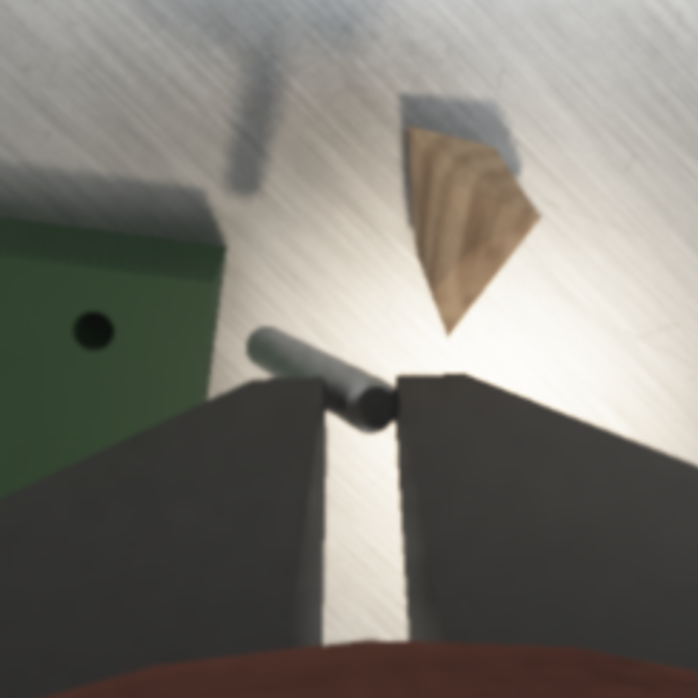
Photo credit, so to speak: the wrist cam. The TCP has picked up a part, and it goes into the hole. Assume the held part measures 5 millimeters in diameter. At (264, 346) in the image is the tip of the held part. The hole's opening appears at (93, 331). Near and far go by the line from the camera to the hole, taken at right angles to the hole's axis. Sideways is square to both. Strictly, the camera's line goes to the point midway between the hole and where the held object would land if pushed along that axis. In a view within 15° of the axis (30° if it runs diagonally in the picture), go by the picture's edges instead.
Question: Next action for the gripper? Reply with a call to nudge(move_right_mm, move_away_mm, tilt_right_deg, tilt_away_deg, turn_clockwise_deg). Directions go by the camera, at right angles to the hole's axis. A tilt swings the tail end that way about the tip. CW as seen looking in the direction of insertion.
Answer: nudge(-20.2, 10.3, -11, 19, 0)
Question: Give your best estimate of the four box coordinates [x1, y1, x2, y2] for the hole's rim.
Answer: [72, 311, 114, 350]
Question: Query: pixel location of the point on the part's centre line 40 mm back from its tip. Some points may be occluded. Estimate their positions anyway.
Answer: (373, 406)
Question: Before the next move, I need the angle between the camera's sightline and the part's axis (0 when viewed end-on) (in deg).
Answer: 16°
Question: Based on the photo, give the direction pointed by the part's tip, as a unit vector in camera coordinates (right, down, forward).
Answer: [-0.36, 0.05, 0.93]
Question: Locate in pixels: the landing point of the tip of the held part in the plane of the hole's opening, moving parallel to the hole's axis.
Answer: (270, 318)
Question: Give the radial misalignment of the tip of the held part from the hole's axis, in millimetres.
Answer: 23 mm
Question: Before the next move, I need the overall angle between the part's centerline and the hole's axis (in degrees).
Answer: 22°
